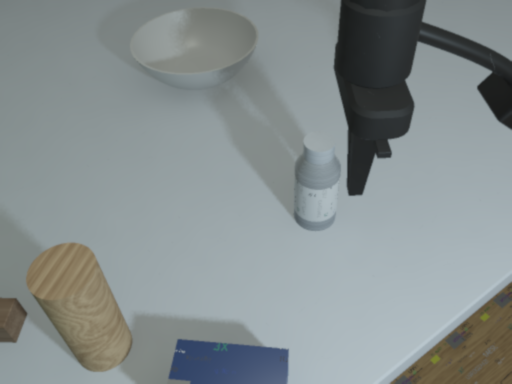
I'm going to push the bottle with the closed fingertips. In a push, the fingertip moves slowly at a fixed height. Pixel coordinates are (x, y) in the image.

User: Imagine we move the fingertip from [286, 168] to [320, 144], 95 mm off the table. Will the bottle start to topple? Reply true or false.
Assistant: true
